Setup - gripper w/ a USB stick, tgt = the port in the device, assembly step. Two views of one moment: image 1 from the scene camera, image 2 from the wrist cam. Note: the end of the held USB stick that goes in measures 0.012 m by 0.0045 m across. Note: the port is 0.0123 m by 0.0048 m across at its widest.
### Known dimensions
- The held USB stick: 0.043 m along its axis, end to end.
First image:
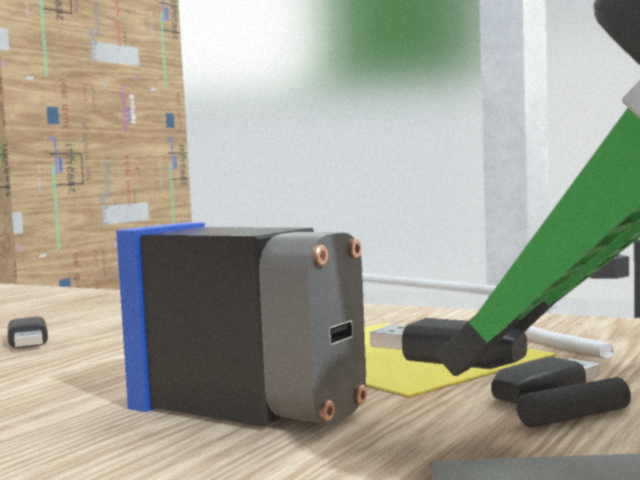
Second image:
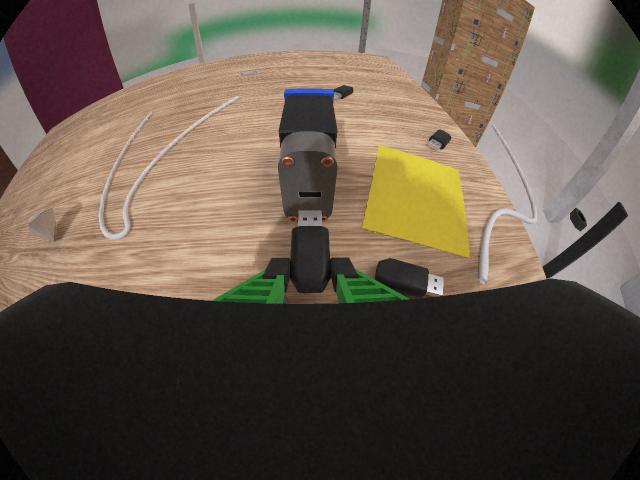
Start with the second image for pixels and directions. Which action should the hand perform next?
It's lined up and straight, so slide it straight in.

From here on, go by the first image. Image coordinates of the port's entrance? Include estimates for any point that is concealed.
(341, 332)

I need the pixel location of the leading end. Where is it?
(379, 335)

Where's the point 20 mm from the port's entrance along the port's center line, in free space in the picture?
(399, 337)

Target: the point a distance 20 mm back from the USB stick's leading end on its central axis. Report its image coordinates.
(441, 340)

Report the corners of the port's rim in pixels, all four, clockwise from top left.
(329, 328), (351, 321), (352, 336), (330, 344)

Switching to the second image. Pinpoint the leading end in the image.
(310, 212)

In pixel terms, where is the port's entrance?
(310, 194)

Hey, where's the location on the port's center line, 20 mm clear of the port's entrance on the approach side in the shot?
(310, 223)

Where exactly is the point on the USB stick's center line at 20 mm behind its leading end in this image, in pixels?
(310, 245)

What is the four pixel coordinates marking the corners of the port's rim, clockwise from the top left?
(299, 191), (321, 191), (320, 197), (299, 197)

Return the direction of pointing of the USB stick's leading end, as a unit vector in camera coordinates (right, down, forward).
[-0.03, -0.85, 0.52]

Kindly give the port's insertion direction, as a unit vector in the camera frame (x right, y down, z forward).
[-0.03, -0.85, 0.52]

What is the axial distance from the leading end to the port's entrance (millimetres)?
13

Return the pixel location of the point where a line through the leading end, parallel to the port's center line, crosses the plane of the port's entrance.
(310, 194)

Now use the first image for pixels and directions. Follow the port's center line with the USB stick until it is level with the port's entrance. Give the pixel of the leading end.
(341, 332)

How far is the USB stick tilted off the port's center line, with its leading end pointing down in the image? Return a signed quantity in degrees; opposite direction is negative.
0.0
